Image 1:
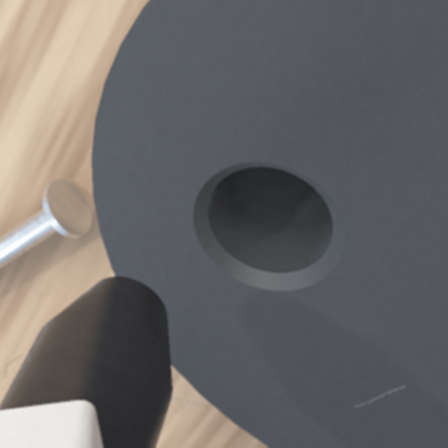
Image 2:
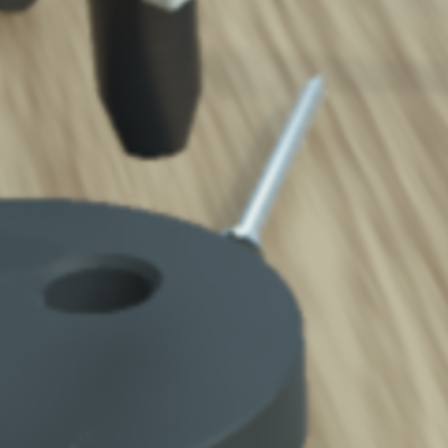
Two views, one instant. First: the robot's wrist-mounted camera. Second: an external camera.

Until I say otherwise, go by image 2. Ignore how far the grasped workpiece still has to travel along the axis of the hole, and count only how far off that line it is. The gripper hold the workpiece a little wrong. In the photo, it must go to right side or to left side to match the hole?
Left side
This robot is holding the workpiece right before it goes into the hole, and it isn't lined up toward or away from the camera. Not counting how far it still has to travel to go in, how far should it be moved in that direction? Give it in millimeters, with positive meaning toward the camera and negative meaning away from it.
+8 mm
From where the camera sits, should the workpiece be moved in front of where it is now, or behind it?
in front
